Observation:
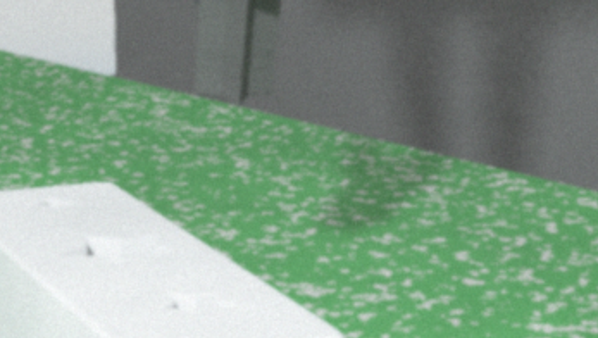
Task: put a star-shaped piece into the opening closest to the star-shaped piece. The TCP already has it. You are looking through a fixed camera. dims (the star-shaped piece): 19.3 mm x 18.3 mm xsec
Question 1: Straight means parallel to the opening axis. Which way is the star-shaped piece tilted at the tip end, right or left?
Left
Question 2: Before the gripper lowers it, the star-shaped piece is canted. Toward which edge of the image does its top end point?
Right
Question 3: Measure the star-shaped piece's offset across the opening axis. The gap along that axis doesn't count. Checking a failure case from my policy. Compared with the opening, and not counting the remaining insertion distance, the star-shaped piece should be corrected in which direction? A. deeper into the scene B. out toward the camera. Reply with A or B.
B
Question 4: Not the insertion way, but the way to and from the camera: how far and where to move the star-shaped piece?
14.5 mm closer to the camera
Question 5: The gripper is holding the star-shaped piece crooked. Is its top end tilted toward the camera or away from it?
toward
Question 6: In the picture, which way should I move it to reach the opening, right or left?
left
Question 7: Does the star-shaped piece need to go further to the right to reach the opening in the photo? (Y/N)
N
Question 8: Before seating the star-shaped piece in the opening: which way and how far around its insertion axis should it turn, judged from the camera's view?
clockwise 7°
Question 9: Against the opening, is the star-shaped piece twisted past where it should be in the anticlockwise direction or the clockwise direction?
anticlockwise
